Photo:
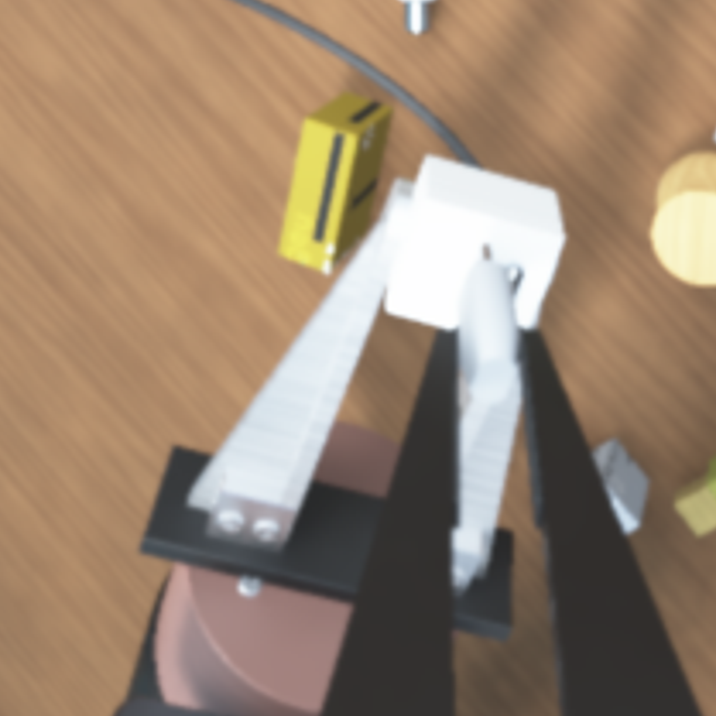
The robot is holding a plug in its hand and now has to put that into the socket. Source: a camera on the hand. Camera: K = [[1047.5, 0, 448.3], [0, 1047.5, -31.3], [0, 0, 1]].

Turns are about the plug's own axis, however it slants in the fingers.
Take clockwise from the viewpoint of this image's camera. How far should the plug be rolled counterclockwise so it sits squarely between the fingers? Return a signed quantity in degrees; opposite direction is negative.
17
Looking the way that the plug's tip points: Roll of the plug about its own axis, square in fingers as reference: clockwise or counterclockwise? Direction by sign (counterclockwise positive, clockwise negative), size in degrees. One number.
-17
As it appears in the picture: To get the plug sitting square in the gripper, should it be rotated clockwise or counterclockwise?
counterclockwise
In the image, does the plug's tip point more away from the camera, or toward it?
away
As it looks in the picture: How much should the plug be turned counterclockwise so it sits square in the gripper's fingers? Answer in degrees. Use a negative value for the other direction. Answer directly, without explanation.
17
